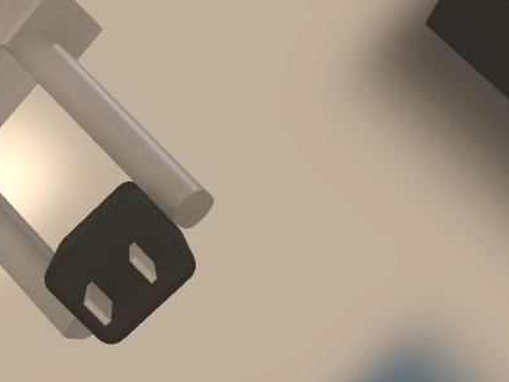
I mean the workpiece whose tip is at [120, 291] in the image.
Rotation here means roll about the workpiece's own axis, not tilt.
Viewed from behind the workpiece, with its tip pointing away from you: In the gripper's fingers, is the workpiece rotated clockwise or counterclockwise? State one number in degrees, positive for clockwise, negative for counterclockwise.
-4

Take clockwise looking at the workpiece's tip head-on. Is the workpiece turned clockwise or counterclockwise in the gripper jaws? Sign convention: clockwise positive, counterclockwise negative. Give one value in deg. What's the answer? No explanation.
+4

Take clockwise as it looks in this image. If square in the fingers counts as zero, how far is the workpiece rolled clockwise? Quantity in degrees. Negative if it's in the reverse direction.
+4

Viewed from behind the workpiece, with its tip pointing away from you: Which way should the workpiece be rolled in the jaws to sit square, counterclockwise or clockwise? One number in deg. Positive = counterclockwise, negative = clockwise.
-4
